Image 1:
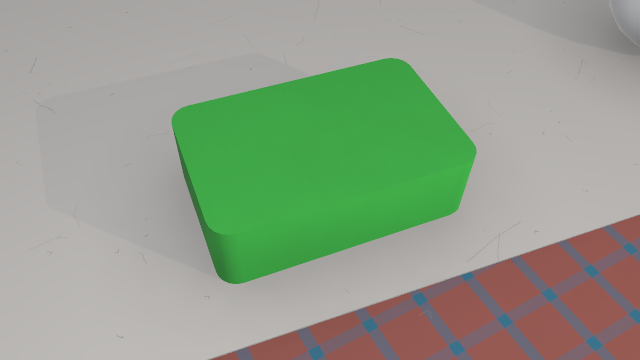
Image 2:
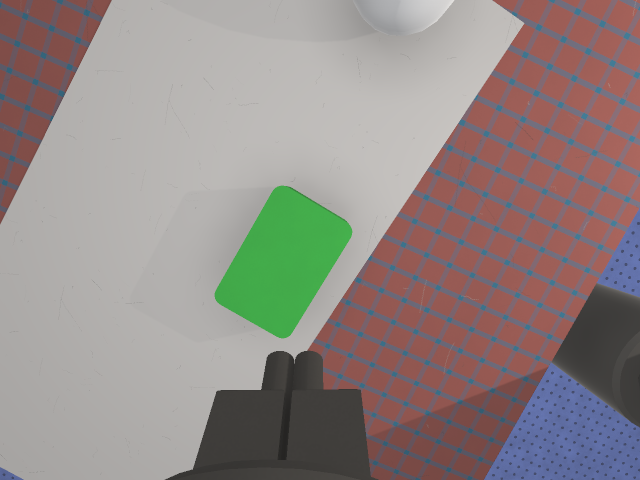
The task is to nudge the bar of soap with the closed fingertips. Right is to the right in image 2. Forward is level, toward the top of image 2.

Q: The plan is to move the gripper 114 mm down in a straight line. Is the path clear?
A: No
